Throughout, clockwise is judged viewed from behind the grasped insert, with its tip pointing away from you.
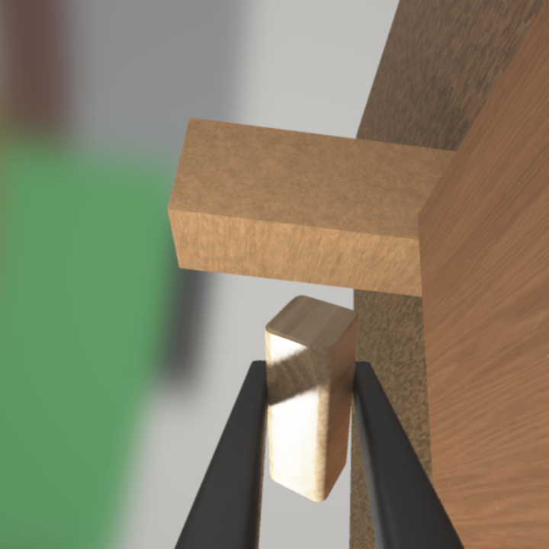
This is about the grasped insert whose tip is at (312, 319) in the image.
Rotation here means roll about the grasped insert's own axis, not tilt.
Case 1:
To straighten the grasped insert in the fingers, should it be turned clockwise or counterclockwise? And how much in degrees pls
Clockwise, 28.9 degrees
